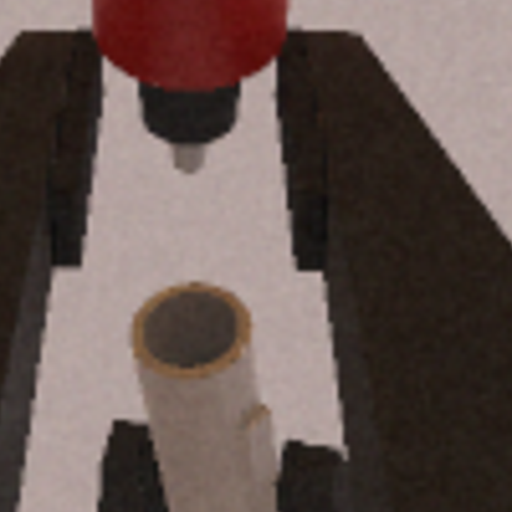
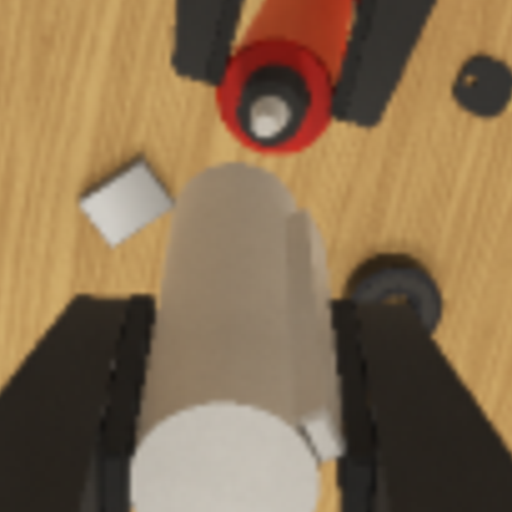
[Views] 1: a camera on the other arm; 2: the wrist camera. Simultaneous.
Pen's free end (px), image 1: (188, 162)
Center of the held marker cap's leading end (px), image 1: (190, 328)
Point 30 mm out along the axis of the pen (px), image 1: (187, 349)
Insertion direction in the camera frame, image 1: [-0.01, -0.80, -0.60]
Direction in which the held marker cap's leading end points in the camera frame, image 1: [-0.12, -0.78, -0.61]
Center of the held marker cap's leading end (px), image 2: (235, 222)
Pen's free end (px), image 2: (265, 126)
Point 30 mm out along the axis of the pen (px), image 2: (240, 192)
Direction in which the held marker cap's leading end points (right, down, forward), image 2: [0.06, -0.39, 0.92]
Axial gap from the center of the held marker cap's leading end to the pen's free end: 30.4 mm
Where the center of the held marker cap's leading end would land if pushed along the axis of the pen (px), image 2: (261, 150)
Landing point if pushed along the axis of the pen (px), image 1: (192, 138)
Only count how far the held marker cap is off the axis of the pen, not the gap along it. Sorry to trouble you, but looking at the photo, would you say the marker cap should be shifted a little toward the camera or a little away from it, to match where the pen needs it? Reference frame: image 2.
toward
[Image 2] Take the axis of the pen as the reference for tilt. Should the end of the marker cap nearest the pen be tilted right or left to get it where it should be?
right
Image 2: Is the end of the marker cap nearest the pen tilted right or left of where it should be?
left
